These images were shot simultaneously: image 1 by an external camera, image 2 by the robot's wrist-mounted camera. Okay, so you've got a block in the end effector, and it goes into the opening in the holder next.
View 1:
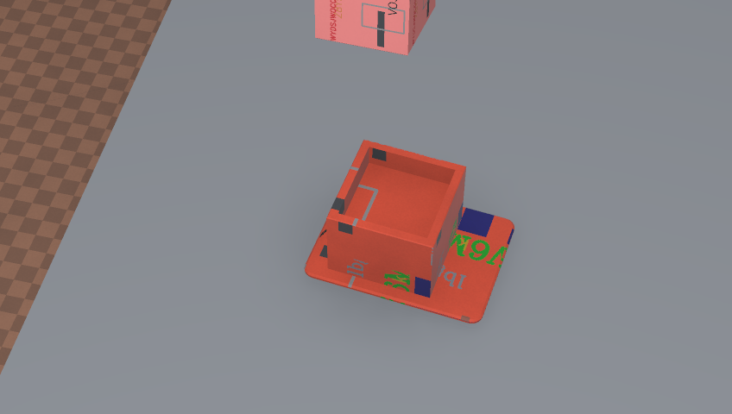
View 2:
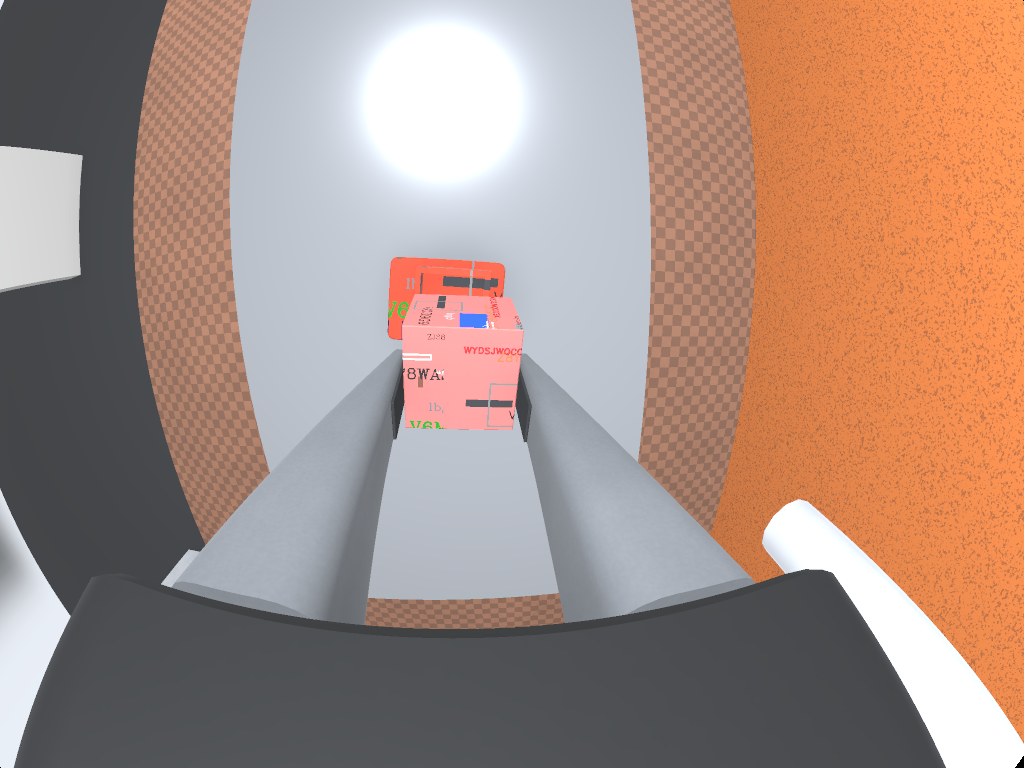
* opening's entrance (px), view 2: (450, 306)
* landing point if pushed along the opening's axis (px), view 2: (468, 311)
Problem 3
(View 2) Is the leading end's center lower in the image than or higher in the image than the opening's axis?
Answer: lower
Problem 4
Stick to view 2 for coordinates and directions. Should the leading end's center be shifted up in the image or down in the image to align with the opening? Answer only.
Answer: up
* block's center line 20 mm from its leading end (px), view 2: (460, 361)
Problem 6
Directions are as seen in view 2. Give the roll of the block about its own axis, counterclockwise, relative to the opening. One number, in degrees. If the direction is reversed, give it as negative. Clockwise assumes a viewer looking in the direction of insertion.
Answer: 1
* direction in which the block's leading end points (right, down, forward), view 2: [-0.11, -0.46, 0.88]
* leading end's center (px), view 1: (376, 22)
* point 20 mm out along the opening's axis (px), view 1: (398, 160)
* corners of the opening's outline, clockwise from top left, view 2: (420, 273), (485, 277), (480, 340), (417, 336)
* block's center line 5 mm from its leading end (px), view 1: (376, 11)
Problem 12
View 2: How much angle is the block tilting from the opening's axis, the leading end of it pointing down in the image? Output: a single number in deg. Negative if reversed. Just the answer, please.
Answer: -11
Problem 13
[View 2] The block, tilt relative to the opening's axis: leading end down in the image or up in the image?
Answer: up
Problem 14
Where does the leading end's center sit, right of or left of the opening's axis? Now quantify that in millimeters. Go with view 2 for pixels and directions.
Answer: 10.9 mm right
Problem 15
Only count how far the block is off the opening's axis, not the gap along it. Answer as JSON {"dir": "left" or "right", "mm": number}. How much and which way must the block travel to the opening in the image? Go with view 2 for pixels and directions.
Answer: {"dir": "left", "mm": 10.9}
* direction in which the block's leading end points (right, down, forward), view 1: [-0.01, 0.77, 0.64]
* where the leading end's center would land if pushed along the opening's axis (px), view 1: (374, 181)
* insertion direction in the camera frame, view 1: [0.00, 0.63, 0.78]
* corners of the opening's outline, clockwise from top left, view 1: (369, 146), (455, 169), (427, 238), (337, 213)
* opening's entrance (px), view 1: (397, 191)
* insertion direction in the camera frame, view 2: [-0.07, -0.29, 0.96]
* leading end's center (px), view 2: (460, 339)
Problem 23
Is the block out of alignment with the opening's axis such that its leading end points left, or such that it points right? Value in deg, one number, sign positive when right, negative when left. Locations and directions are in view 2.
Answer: -2
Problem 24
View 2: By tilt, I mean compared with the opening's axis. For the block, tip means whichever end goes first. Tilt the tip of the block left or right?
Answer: Right
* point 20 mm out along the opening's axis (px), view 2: (447, 310)
